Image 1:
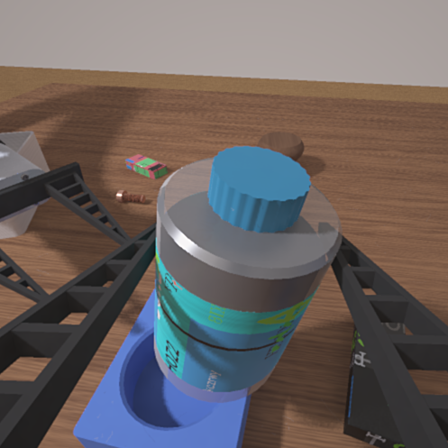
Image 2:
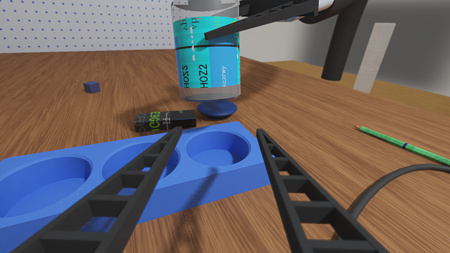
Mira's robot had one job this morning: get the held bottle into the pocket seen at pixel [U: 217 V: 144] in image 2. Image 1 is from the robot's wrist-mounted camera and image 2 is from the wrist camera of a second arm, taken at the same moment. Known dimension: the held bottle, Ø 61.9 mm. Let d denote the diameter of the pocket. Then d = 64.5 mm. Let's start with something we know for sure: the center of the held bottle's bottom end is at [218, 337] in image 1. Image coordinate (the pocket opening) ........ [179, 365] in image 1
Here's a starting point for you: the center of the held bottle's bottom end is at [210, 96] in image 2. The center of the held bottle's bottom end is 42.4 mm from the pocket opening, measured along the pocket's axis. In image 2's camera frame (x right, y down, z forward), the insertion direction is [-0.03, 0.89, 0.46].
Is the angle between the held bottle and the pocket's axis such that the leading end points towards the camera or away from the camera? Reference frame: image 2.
Towards

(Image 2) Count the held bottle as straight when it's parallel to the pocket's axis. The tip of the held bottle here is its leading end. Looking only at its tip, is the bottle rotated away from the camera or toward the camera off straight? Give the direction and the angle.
Toward the camera, 11°

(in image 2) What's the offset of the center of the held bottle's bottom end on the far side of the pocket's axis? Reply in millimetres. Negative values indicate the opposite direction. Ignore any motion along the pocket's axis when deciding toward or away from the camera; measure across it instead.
26.3

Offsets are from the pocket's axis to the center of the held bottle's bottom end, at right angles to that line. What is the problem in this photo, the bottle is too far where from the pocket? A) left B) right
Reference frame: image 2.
A

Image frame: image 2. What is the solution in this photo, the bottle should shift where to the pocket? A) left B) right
B

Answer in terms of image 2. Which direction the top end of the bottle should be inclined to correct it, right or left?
It should be inclined to the right.

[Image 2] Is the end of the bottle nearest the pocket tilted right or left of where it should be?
right
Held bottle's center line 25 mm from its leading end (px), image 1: [225, 308]
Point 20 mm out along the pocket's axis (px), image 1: [174, 347]
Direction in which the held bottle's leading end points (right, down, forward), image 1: [-0.20, 0.76, 0.62]
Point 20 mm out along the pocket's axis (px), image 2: [217, 127]
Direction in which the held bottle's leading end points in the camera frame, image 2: [0.04, 0.96, 0.29]
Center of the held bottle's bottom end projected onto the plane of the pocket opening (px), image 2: [210, 132]
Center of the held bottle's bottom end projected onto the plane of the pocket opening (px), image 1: [221, 378]

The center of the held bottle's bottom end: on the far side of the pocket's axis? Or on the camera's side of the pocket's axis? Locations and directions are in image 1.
Camera's side

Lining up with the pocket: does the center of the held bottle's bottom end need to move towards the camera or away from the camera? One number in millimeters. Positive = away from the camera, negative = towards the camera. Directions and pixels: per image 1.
14.6

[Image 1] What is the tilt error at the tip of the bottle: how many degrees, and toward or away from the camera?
5° away from the camera

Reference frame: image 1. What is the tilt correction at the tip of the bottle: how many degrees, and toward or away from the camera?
5° toward the camera
